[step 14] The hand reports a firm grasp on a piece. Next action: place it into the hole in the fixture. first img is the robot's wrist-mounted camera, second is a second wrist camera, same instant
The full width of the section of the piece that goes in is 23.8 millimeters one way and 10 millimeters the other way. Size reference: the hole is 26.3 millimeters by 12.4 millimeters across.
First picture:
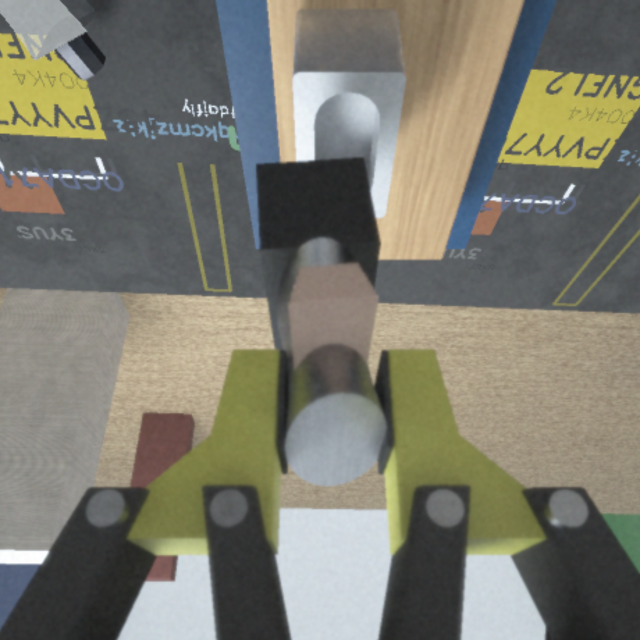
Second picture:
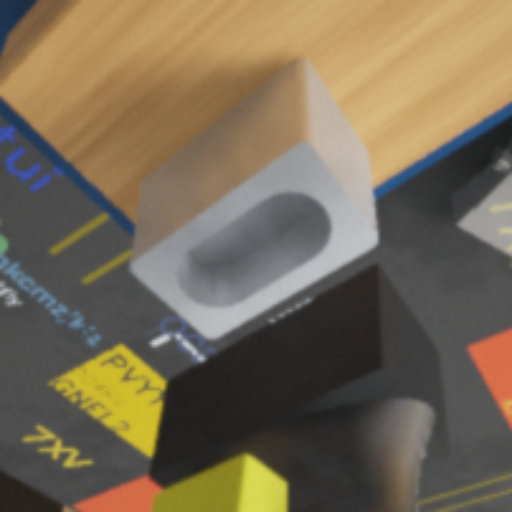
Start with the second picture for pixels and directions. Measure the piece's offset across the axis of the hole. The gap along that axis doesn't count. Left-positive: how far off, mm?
-7.1 mm
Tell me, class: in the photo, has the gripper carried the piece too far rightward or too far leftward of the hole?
It has carried it too far rightward.
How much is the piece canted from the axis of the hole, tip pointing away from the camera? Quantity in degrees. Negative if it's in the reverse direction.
4
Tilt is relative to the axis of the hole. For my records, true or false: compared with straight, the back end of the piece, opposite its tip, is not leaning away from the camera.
True
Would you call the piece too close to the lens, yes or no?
No
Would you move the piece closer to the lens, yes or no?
Yes
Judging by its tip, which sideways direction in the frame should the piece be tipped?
Left
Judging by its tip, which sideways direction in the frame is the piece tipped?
Right
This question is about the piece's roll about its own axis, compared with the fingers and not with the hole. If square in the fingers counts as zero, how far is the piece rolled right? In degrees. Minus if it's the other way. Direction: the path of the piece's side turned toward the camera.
0
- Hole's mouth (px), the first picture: [345, 155]
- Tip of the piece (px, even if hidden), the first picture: [307, 202]
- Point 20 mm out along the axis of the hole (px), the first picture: [348, 230]
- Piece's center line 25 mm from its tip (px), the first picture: [319, 305]
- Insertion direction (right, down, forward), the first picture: [0.00, -0.88, 0.47]
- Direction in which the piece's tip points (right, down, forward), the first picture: [-0.09, -0.88, 0.47]
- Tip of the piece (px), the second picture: [299, 321]
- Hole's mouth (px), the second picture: [251, 255]
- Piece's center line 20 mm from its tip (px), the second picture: [294, 422]
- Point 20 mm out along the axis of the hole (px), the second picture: [249, 355]
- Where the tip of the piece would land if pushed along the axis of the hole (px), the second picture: [297, 276]
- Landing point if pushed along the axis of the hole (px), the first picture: [308, 169]
